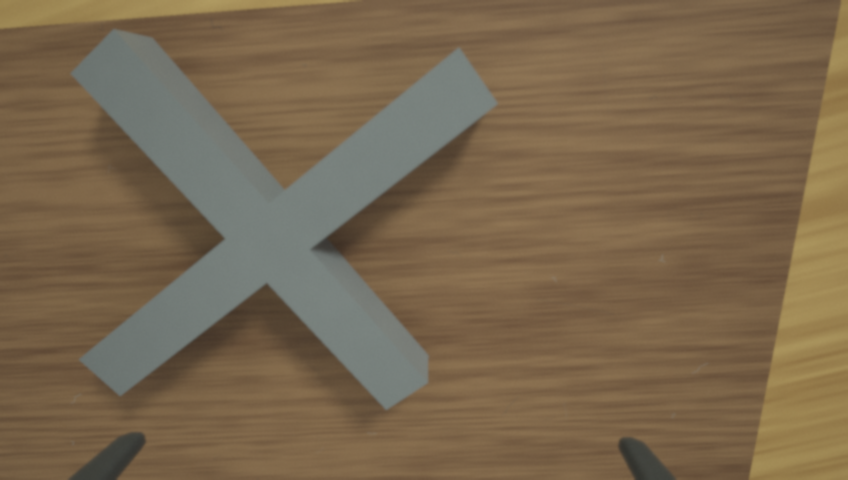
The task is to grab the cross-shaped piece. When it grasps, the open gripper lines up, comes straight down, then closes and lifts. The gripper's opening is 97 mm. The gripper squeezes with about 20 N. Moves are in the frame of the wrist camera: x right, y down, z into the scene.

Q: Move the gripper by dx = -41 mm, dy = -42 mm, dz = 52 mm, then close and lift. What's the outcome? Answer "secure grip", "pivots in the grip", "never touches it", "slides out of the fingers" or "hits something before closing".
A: secure grip
